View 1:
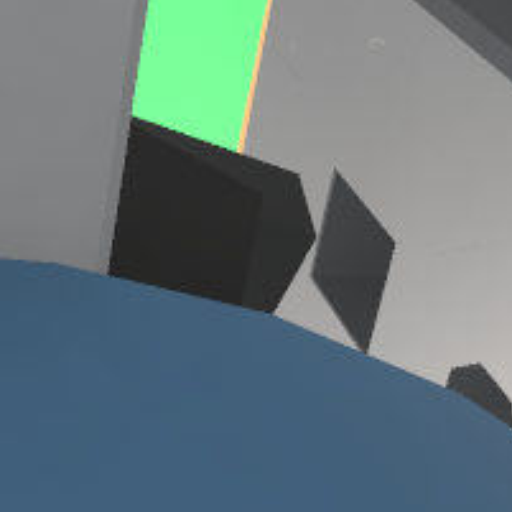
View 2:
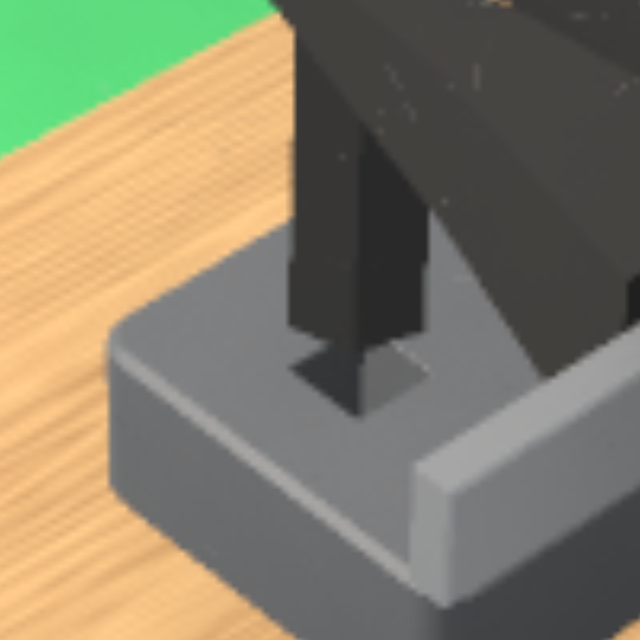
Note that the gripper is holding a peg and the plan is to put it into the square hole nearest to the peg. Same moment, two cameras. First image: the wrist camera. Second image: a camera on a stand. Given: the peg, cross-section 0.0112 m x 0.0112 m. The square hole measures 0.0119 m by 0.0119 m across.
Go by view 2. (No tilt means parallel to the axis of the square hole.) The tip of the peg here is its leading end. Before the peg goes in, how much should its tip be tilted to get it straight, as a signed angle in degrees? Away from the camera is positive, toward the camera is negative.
+20°

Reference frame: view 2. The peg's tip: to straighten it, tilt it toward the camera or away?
Away, by 20°.

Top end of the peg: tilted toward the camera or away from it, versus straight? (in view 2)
Away

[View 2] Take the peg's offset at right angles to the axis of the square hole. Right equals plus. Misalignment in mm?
-1 mm

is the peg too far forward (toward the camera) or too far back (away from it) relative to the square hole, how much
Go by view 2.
too far back, 1 mm

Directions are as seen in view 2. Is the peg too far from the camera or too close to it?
Too far from the camera, by 1 mm.
